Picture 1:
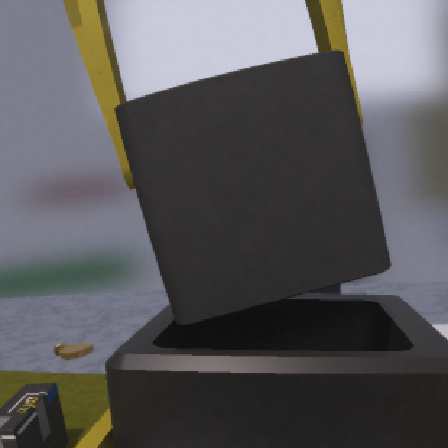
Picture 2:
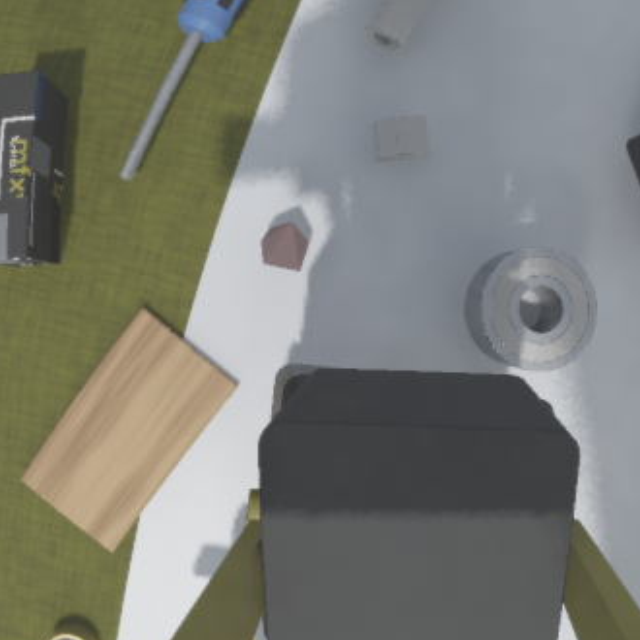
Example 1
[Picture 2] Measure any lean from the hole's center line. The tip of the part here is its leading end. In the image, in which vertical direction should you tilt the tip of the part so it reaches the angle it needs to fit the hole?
Down
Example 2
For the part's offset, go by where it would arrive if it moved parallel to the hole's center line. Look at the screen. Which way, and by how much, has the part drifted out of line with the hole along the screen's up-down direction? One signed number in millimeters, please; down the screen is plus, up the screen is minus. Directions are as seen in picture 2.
-17.2 mm
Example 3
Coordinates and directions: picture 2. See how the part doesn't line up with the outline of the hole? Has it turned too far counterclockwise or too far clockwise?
counterclockwise
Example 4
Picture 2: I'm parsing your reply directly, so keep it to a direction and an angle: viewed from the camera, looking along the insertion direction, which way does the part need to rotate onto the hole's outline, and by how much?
clockwise 6°
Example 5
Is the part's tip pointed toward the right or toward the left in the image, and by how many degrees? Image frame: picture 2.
Toward the right, 15°
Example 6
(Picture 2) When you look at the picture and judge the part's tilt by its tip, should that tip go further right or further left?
The tip should go further left.
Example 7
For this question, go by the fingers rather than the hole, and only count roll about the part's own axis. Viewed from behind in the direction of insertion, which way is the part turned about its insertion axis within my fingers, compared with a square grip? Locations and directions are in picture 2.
Clockwise
